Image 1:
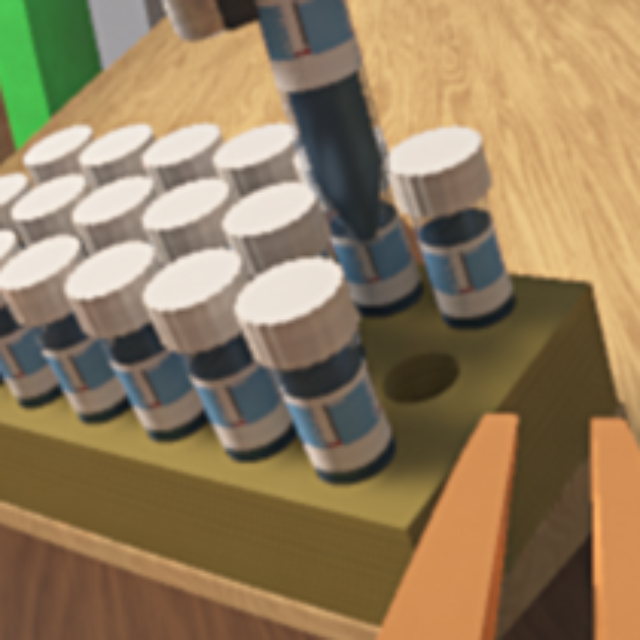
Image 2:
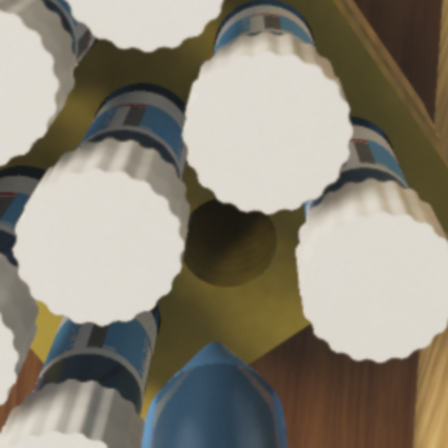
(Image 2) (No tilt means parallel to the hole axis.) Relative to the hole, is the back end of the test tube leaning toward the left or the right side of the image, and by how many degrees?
Toward the right side, 2.5 degrees
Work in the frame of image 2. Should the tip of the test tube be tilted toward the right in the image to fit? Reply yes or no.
yes
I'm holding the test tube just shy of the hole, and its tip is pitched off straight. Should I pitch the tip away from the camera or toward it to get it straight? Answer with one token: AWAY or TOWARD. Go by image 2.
TOWARD
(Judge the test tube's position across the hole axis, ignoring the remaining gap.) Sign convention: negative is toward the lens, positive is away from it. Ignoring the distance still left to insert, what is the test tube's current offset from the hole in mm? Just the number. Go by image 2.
-1.2
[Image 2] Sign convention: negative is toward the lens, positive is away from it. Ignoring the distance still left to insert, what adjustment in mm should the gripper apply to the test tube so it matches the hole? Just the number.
1.2
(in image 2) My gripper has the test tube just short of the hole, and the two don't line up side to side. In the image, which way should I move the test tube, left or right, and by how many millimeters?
Right, 0.7 mm
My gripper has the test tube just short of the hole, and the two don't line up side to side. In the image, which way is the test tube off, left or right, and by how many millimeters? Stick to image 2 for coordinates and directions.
Left, 0.7 mm
